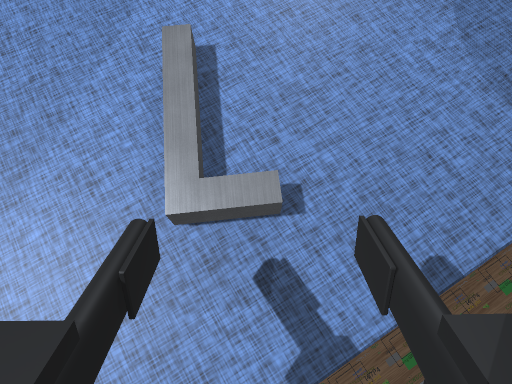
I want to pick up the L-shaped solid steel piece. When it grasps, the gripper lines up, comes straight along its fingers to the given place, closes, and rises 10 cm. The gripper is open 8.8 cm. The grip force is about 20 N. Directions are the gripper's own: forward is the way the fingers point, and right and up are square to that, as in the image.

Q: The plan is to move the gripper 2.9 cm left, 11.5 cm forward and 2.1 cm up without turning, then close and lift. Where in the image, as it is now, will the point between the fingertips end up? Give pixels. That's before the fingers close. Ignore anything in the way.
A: (215, 129)

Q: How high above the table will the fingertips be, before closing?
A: 1.2 cm

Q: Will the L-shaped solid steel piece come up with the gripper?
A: Yes

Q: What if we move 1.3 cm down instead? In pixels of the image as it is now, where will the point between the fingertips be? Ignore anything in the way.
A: (257, 261)

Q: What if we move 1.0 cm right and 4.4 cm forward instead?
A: (274, 194)
